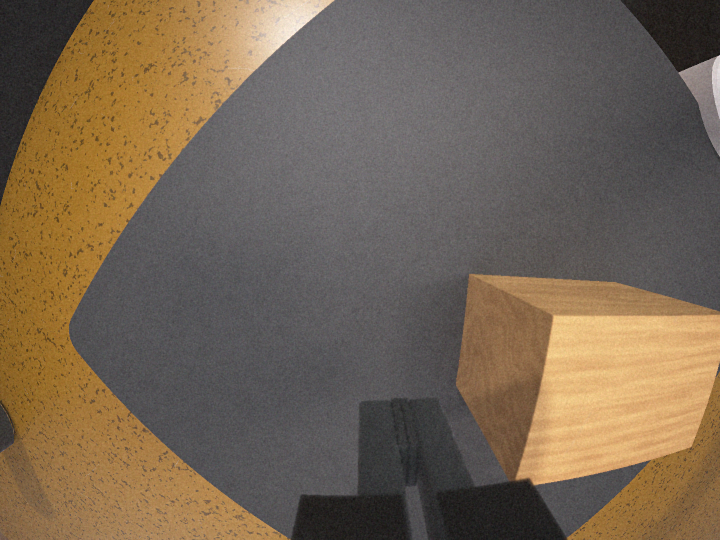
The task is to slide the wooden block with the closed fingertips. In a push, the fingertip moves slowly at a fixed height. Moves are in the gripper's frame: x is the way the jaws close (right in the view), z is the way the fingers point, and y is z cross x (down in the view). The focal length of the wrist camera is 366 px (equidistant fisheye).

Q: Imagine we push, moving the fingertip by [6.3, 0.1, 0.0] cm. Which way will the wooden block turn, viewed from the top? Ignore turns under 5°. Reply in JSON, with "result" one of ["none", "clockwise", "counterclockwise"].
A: {"result": "none"}

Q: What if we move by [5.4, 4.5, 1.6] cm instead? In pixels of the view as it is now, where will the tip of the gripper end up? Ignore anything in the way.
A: [518, 474]

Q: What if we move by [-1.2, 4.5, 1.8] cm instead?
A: [362, 486]
